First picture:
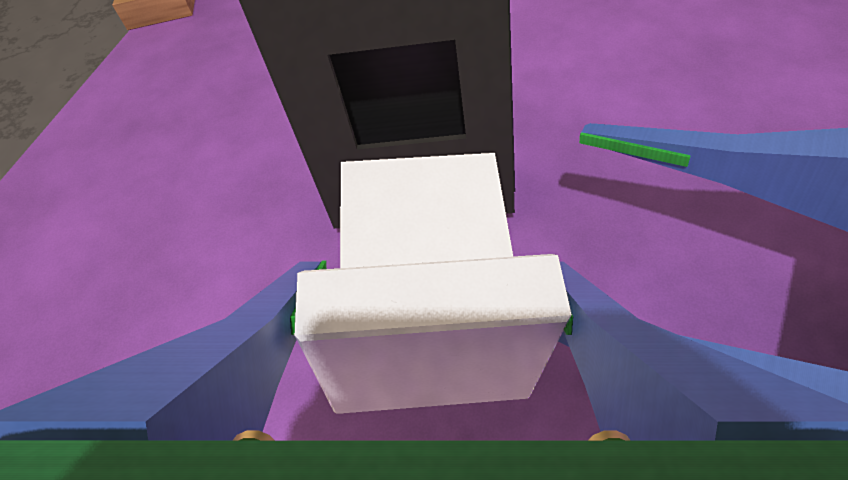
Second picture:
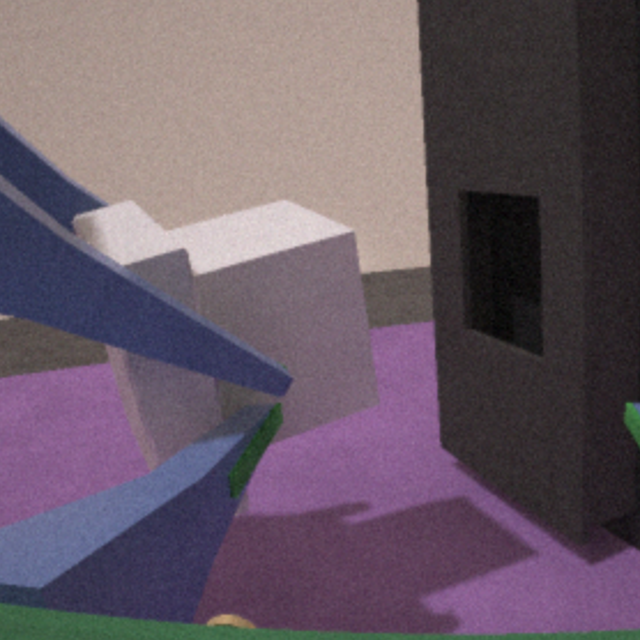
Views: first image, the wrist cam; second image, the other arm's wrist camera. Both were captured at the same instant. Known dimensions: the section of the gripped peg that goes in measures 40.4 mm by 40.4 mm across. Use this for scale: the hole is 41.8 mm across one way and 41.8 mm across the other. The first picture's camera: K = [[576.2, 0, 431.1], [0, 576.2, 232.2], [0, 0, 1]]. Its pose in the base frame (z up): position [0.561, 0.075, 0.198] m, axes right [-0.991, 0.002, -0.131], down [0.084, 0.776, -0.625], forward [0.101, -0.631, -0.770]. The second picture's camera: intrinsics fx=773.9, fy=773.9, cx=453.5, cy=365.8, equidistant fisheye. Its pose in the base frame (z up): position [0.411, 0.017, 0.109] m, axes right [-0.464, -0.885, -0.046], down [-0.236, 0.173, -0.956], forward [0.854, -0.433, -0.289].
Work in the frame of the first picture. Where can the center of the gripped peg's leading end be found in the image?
(419, 202)
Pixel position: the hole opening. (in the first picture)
(401, 99)
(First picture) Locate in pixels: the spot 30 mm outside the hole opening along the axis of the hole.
(398, 159)
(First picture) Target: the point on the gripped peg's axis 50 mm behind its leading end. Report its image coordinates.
(433, 367)
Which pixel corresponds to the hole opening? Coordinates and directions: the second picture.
(498, 270)
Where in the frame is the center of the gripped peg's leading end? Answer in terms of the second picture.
(329, 296)
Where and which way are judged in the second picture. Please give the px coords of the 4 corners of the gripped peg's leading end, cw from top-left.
(285, 199), (354, 230), (380, 403), (311, 346)
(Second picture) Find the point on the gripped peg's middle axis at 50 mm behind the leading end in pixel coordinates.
(124, 362)
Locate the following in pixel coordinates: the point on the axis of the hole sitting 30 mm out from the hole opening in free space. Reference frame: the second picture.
(395, 284)
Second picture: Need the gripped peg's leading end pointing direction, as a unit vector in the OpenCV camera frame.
[0.84, -0.31, 0.44]
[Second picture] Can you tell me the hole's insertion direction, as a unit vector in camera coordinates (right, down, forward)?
[0.88, -0.17, 0.43]
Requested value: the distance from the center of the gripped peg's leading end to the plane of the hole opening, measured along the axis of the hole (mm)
49.9 mm
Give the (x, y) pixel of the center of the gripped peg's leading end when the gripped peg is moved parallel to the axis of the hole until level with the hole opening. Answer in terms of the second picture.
(511, 270)
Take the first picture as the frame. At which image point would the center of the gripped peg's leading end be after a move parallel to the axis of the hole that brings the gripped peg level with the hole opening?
(420, 95)
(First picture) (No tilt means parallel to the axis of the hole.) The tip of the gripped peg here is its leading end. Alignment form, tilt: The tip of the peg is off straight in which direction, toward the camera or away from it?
The tip is off straight by 7° toward the camera.
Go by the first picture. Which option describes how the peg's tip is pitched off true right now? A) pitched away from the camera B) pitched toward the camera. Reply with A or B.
B
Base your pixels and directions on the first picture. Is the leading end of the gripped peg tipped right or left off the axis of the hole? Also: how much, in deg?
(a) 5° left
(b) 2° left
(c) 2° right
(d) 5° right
a
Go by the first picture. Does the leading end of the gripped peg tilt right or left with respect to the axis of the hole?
Left
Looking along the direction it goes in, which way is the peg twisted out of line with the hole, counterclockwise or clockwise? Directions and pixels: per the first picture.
It's twisted 8° clockwise out of line.
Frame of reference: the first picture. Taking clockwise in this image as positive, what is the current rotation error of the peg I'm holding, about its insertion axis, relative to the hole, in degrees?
+8°
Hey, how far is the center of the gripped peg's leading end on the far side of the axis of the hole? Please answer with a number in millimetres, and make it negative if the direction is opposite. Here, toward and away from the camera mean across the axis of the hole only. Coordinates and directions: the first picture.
-2.2
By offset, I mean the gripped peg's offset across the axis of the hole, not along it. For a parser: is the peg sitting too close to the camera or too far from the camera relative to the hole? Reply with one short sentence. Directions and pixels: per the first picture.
It is too close to the camera.
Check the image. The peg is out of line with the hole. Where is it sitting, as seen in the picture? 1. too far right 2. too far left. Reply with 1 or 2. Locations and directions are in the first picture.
1
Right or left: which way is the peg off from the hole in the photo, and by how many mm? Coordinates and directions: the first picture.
Right, 6.7 mm
